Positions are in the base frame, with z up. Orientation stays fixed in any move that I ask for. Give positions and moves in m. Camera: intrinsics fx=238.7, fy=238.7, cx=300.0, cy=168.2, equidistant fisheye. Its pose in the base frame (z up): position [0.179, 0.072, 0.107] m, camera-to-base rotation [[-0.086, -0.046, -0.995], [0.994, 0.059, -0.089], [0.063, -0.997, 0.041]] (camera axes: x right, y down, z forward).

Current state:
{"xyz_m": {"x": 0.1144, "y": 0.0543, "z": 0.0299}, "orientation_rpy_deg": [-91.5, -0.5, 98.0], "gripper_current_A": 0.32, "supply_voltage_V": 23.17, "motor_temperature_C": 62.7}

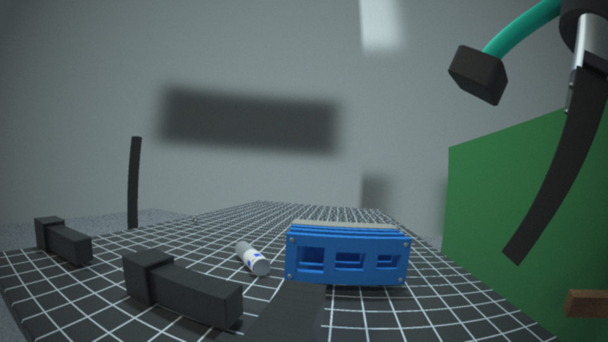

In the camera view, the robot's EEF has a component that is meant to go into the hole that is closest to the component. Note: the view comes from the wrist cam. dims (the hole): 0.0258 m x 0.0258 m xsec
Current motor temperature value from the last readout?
62.7 C

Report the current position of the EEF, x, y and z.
{"x": 0.1144, "y": 0.0543, "z": 0.0299}
